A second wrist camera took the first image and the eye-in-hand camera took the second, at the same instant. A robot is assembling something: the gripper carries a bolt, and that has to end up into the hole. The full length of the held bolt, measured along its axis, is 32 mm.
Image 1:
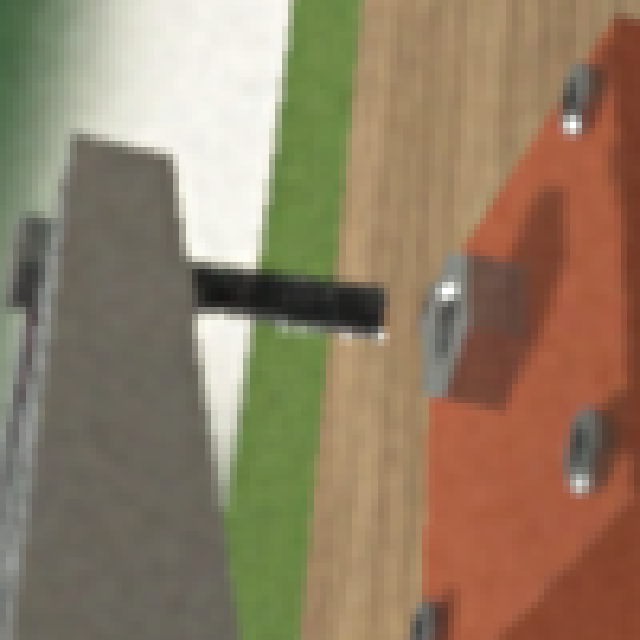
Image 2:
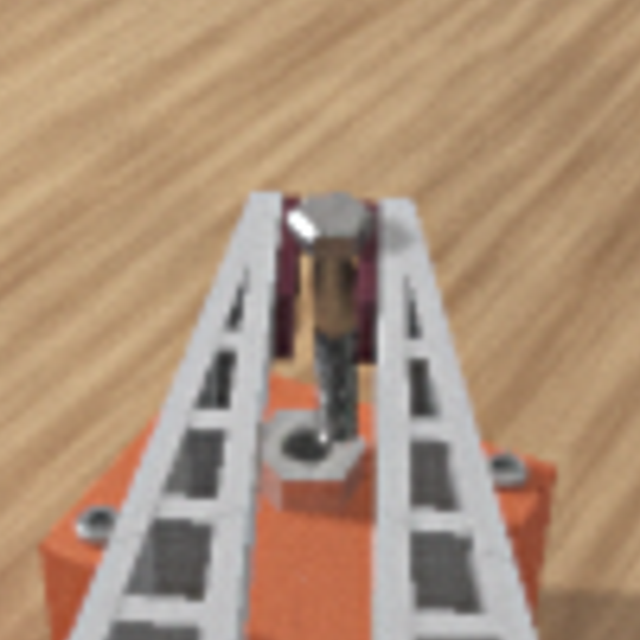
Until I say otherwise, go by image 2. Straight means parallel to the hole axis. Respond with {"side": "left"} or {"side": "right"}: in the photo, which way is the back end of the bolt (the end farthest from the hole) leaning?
{"side": "left"}

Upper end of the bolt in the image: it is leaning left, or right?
left

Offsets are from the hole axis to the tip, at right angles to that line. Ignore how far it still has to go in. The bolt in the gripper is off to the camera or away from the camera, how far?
To the camera, 6 mm.

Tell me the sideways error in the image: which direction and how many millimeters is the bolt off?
Right, 4 mm

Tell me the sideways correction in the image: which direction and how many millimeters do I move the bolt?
Left, 4 mm
